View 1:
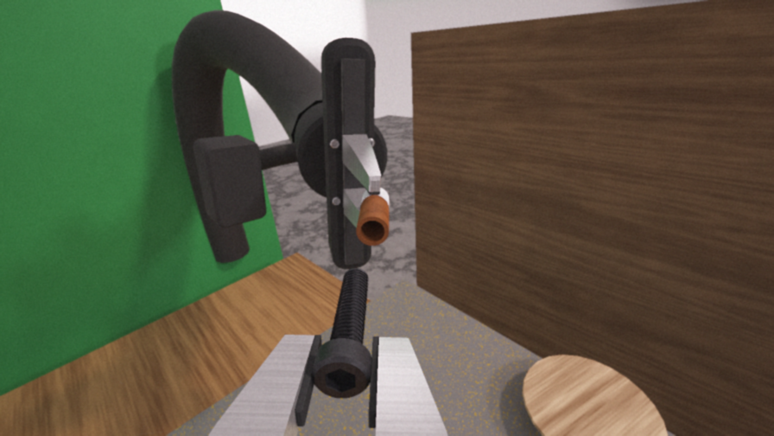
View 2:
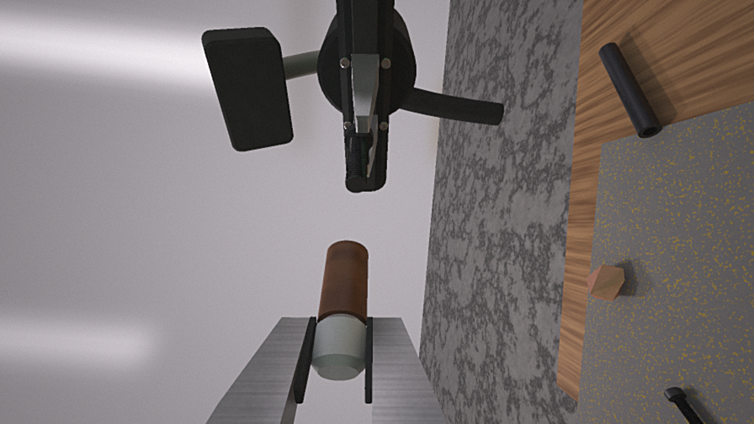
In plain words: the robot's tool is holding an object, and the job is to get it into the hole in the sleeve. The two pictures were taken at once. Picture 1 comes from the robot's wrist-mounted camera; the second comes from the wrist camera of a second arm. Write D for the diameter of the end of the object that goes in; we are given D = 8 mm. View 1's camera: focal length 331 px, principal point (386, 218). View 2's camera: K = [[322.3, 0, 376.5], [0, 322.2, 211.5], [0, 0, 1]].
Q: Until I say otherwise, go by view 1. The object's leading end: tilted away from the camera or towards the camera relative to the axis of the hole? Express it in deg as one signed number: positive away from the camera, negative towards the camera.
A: 0
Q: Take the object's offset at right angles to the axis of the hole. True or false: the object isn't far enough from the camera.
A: False
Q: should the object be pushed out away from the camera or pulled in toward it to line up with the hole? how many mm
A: pulled in toward the camera, 2 mm
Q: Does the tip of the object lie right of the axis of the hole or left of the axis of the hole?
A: Left
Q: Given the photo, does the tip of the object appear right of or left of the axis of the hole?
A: Left
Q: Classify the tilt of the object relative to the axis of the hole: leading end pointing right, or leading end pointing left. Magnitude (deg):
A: 0°
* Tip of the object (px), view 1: (356, 278)
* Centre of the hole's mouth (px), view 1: (372, 231)
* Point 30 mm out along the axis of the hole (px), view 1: (368, 277)
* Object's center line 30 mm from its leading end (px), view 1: (344, 357)
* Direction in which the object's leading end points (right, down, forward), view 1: [0.01, -0.43, 0.90]
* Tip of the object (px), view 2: (355, 185)
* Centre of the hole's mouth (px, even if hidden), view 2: (347, 254)
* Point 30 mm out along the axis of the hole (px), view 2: (352, 191)
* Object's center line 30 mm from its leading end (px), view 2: (358, 141)
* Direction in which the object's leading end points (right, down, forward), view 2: [0.00, 0.68, -0.73]
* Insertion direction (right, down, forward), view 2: [0.00, 0.68, -0.73]
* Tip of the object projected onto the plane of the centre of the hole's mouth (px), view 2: (351, 246)
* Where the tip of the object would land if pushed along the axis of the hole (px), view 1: (362, 234)
